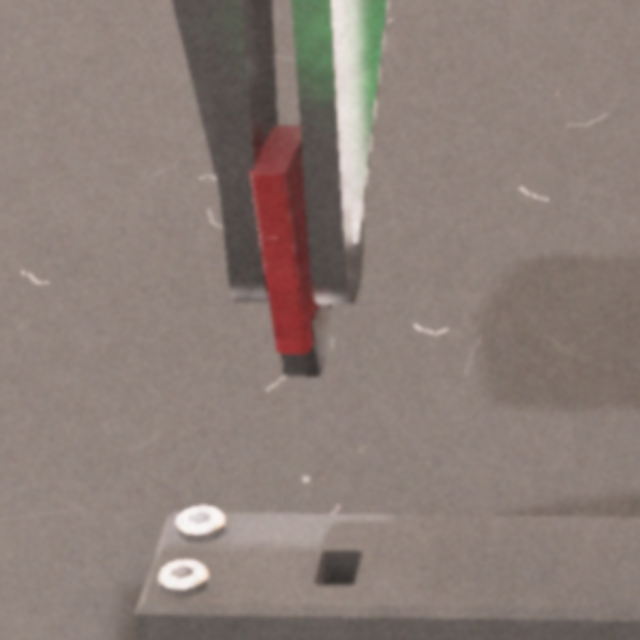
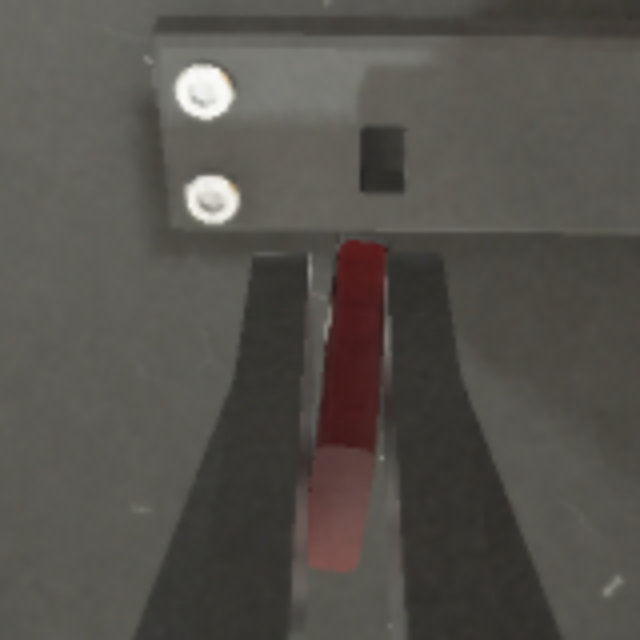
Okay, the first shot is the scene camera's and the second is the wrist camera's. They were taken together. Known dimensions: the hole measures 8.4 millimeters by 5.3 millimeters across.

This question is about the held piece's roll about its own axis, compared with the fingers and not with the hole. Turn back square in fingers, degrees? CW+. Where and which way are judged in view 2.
-6°
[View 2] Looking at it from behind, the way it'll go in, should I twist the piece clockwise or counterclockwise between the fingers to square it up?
counterclockwise
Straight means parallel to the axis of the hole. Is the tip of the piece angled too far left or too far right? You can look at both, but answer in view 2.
Too far right
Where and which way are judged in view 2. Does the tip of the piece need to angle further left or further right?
Further left
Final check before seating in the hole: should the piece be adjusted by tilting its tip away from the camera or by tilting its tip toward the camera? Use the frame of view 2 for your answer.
It should be adjusted by tilting its tip 2° away from the camera.
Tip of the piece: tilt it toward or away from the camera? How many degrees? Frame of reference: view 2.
Away, 2°
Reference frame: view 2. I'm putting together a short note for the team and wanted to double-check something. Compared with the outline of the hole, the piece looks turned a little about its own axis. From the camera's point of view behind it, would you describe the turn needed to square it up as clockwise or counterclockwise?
Counterclockwise
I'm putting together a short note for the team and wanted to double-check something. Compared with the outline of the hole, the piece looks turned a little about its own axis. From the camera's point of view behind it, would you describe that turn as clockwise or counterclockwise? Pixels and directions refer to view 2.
Clockwise
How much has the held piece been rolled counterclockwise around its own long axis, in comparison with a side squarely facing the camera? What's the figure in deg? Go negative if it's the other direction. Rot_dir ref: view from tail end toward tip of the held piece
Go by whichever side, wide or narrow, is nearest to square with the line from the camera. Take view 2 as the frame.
-2
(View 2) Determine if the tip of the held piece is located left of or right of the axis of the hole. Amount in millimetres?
Left, 2.3 mm
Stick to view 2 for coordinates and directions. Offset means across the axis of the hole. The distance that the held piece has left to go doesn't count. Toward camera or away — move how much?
4.3 mm away from the camera.
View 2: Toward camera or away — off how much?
4.3 mm toward the camera.
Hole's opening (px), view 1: (338, 567)
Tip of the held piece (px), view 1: (309, 361)
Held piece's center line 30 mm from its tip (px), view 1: (279, 153)
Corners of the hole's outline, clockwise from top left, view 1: (322, 550), (363, 550), (354, 585), (313, 585)
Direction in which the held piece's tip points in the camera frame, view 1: [0.07, 0.85, 0.52]
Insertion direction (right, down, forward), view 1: [0.02, 0.87, 0.50]
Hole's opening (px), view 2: (383, 160)
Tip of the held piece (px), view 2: (360, 269)
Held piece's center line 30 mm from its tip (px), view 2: (337, 506)
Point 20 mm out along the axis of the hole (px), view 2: (384, 258)
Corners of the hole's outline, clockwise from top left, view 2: (360, 126), (408, 127), (406, 193), (359, 193)
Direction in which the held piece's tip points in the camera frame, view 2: [0.06, -0.63, 0.77]
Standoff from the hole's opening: 28.4 mm
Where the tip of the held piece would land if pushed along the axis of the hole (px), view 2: (363, 126)
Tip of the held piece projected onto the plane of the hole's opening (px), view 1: (325, 550)
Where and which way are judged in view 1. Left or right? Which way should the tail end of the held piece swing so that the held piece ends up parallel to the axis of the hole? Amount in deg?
Right, 3 degrees
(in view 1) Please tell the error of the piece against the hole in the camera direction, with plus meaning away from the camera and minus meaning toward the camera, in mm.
+4.6 mm
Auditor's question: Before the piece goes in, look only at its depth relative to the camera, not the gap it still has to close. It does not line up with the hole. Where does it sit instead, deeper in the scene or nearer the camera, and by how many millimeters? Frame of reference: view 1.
Deeper in the scene, 4.6 mm
